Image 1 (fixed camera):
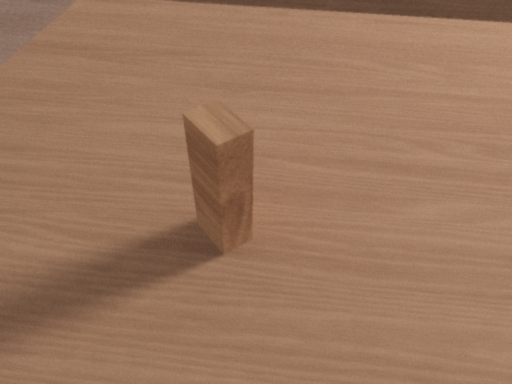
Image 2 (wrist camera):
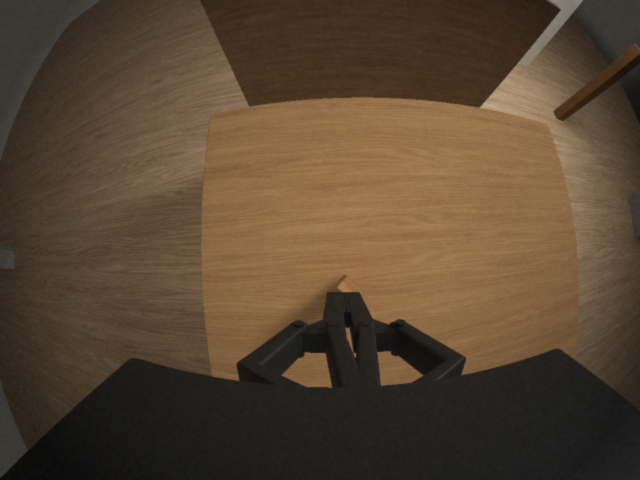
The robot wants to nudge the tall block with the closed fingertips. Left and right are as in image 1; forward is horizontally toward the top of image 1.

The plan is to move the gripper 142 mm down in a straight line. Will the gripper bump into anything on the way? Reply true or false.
true
